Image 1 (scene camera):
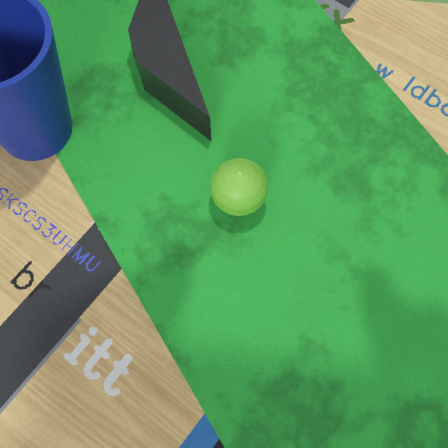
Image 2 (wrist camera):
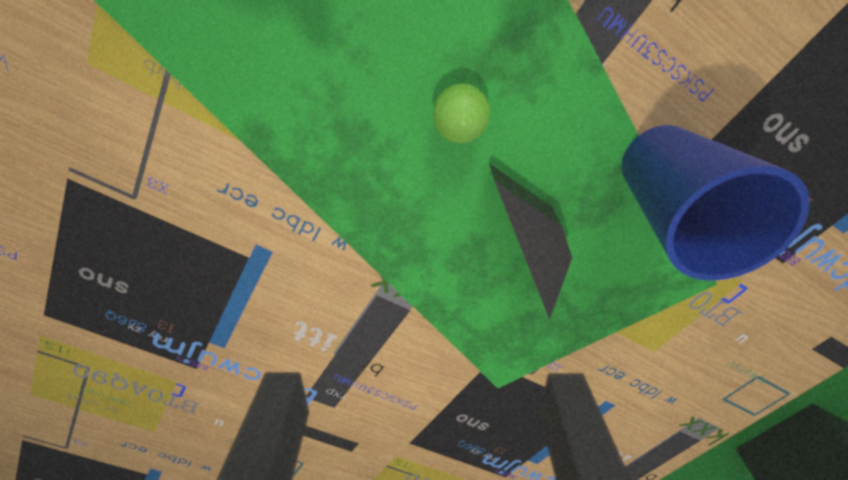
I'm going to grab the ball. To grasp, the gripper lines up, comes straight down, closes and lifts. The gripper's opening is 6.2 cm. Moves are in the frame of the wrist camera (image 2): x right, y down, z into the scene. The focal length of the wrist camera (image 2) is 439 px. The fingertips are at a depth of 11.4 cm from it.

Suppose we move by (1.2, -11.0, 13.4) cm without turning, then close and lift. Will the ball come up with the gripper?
Yes

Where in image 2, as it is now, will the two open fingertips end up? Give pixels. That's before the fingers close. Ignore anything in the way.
(390, 115) and (500, 116)

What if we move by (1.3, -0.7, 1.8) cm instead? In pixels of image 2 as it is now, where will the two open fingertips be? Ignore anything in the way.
(364, 348) and (569, 349)

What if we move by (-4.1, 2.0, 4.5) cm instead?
(226, 406) and (397, 406)

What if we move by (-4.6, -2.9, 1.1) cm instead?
(152, 280) and (369, 280)

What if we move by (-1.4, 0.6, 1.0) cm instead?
(265, 401) and (484, 402)
